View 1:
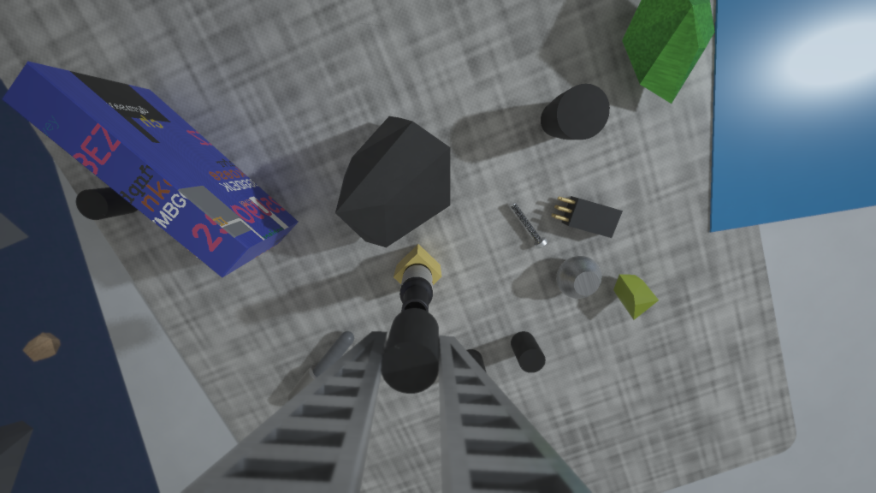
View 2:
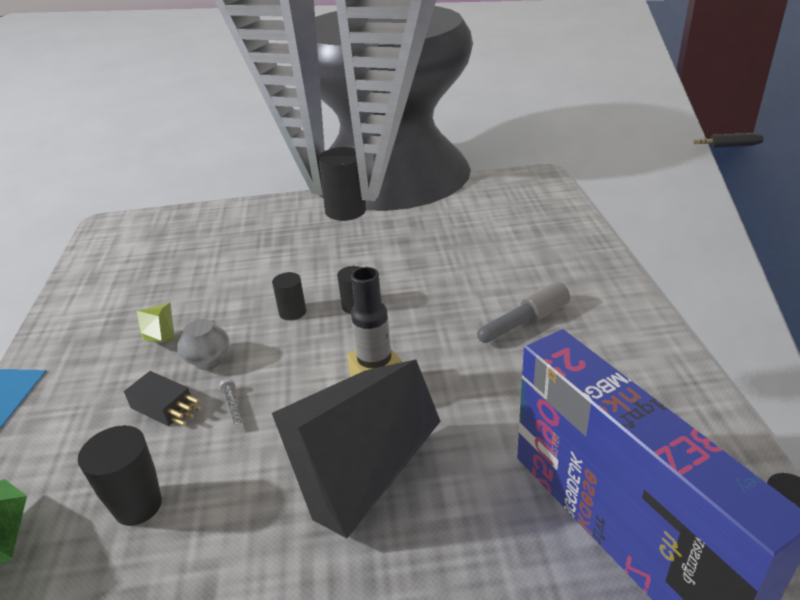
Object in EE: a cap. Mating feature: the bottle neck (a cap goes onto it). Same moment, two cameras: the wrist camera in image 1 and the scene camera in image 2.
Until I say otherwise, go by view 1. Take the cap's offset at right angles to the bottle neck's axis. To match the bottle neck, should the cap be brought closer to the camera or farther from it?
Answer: Farther
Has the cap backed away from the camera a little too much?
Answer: No
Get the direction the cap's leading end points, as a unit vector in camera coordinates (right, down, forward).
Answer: [0.01, -0.24, 0.97]
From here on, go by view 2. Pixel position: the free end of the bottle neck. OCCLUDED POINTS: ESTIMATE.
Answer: (364, 273)
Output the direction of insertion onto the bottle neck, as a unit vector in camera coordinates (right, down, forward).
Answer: [0.06, 0.81, 0.58]
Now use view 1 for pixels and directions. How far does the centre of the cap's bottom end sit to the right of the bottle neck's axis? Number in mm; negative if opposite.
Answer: +0.5
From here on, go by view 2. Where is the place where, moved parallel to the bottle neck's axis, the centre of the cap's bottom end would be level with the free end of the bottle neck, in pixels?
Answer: (355, 286)
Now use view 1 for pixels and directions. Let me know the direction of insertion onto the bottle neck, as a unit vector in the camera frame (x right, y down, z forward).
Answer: [-0.02, -0.25, 0.97]
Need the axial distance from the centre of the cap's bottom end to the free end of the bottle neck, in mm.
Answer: 34.2 mm
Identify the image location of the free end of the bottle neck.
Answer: (414, 312)
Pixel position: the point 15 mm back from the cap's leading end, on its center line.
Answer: (411, 354)
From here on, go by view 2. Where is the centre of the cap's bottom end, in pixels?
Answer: (345, 211)
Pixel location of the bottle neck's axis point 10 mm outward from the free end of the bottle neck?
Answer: (362, 253)
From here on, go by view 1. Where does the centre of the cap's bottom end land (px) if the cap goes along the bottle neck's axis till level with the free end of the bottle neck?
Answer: (417, 291)
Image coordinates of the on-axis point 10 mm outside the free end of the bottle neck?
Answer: (414, 322)
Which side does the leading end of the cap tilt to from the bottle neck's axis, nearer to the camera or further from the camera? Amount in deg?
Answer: 0°
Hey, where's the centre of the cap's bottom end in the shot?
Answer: (415, 330)
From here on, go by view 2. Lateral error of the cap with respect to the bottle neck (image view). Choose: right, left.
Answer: Left
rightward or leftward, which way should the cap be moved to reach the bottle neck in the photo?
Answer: rightward
